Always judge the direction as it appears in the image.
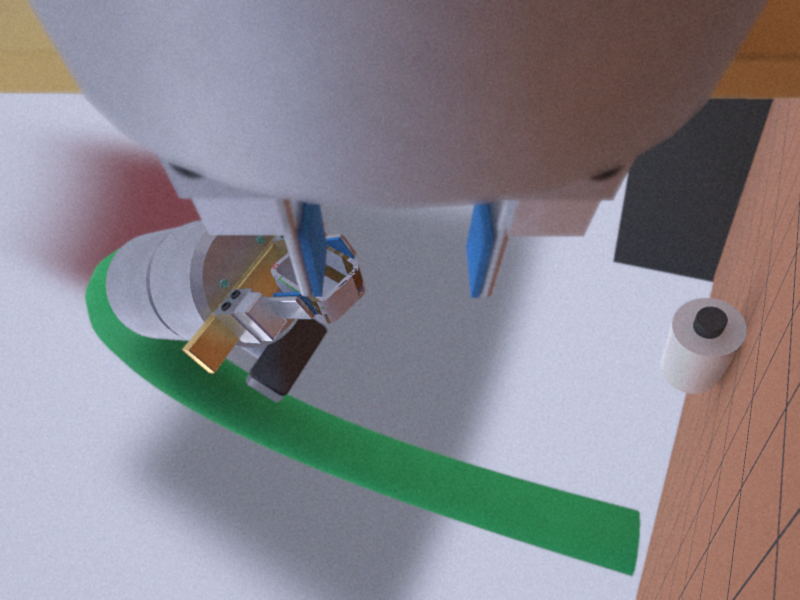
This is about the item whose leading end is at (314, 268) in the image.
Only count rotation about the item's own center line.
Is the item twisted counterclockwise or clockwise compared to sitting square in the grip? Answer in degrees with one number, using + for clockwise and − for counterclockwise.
15.4
